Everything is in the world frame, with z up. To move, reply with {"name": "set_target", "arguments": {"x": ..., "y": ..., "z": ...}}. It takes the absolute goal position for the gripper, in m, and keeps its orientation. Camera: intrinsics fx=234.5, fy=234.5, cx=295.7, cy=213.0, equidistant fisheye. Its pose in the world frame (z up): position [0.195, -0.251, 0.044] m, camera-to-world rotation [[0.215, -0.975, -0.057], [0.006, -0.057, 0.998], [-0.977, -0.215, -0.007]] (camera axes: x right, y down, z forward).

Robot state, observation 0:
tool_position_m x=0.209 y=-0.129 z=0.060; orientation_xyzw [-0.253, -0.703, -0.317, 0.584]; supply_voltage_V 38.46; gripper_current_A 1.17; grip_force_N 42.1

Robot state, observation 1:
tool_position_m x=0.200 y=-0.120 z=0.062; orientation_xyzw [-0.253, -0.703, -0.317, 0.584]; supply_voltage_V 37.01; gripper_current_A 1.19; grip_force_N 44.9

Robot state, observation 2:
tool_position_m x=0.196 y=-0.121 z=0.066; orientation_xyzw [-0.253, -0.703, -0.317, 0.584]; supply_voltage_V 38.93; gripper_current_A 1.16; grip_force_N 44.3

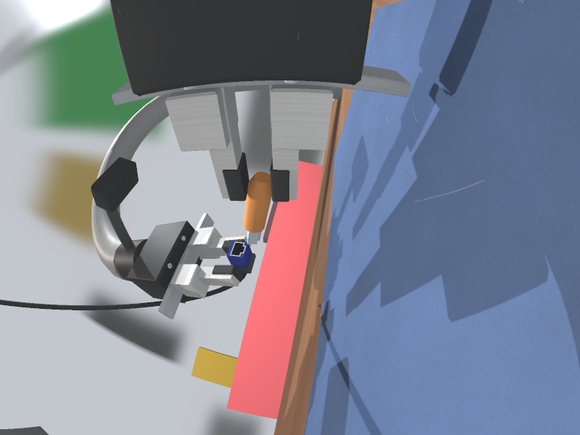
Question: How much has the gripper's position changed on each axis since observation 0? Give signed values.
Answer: x=-0.013 y=0.008 z=0.006
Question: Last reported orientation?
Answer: [-0.253, -0.703, -0.317, 0.584]
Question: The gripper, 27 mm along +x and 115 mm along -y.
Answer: {"name": "set_target", "arguments": {"x": 0.223, "y": -0.236, "z": 0.066}}
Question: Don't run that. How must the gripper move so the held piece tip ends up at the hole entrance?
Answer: {"name": "set_target", "arguments": {"x": 0.180, "y": -0.099, "z": 0.080}}
